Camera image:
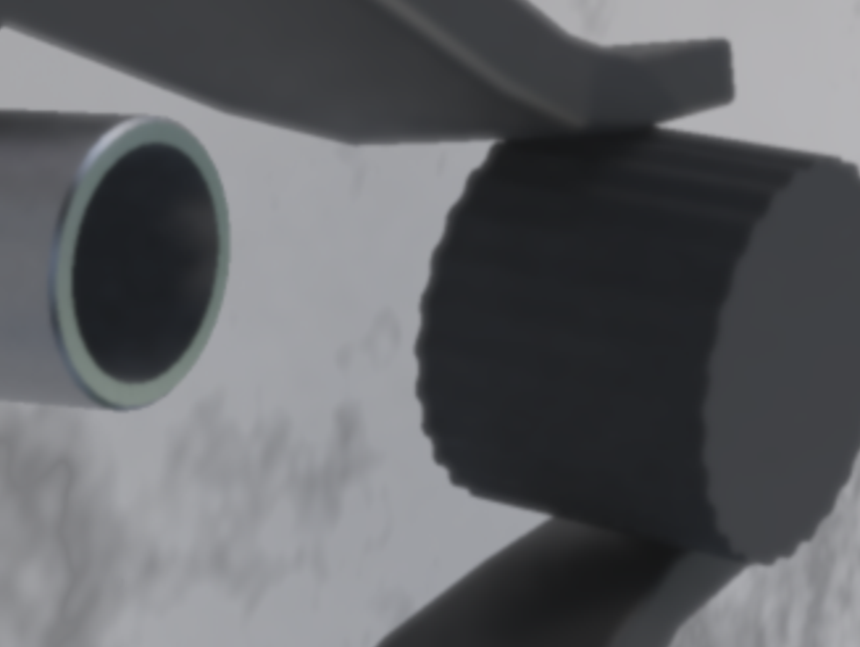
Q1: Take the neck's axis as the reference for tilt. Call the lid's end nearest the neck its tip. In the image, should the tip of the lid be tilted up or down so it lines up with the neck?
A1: down

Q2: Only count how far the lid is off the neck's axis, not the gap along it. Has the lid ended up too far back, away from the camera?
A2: Yes

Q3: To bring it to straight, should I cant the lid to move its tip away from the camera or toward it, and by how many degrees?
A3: Tip toward the camera, 4°

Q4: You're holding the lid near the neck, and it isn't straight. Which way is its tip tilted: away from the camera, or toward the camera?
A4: away

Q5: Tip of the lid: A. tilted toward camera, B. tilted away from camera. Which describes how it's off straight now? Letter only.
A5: B

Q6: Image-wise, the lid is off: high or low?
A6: Low

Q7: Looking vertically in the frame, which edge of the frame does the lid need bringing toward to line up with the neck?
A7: The top edge

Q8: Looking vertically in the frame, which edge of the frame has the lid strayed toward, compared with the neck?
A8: The bottom edge
